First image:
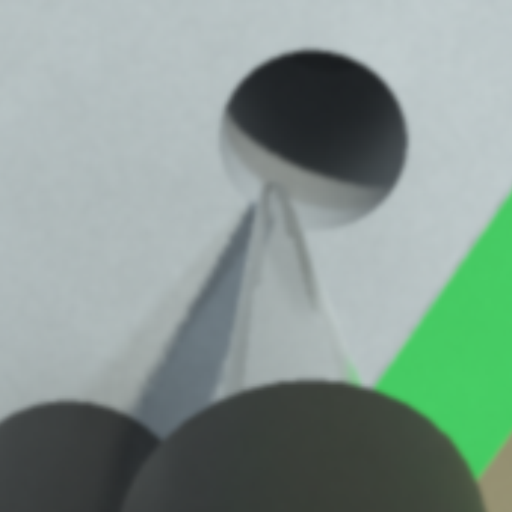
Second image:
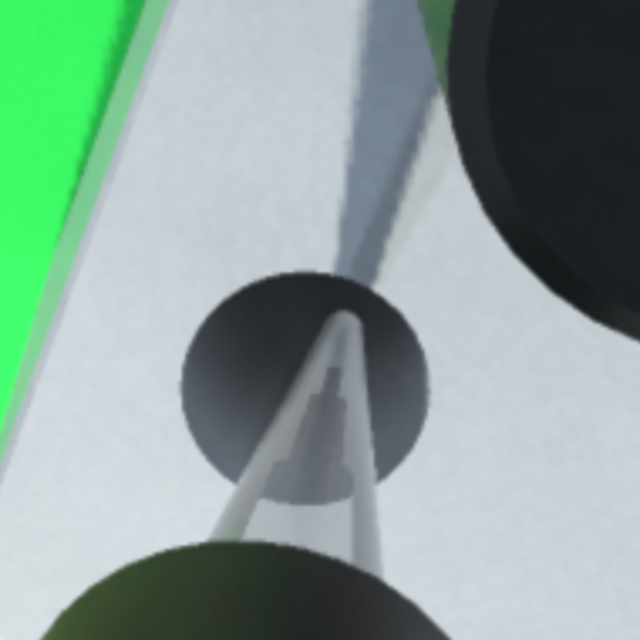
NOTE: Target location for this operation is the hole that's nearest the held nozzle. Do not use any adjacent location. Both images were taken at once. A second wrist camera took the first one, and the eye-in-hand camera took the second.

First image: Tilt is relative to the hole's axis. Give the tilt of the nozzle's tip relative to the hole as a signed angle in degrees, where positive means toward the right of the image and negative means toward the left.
-5.1°
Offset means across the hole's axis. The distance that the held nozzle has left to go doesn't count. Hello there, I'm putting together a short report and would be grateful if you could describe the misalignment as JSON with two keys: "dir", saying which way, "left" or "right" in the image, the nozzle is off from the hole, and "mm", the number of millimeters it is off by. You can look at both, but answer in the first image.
{"dir": "left", "mm": 2}
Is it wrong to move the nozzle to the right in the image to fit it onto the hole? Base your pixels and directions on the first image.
No
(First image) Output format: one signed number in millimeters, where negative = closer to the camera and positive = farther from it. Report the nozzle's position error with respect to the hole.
4
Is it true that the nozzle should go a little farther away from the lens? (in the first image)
No
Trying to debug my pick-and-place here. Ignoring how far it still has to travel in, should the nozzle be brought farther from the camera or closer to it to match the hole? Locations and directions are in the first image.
Closer
